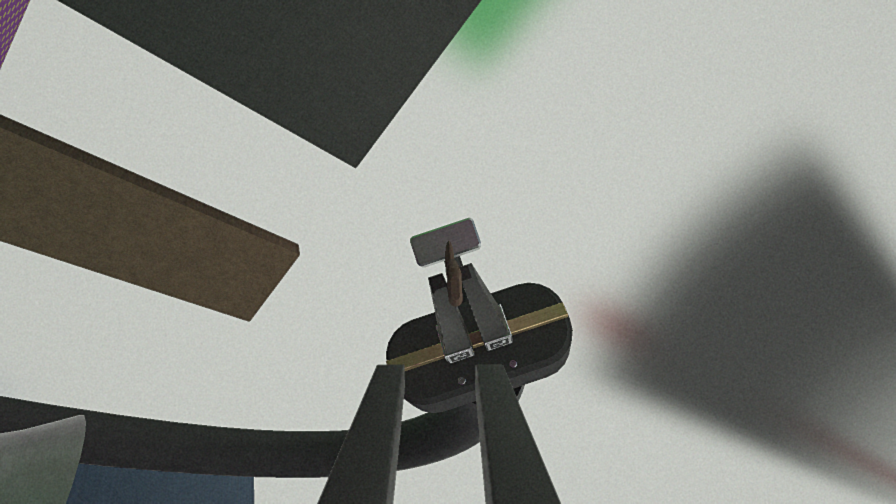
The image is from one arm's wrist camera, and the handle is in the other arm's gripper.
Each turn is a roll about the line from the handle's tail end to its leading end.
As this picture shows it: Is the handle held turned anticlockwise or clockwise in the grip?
Clockwise

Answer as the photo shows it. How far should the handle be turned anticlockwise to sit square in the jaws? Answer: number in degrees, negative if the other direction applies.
16

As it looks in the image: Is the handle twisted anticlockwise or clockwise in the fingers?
Clockwise

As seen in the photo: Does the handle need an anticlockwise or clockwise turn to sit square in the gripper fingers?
Anticlockwise
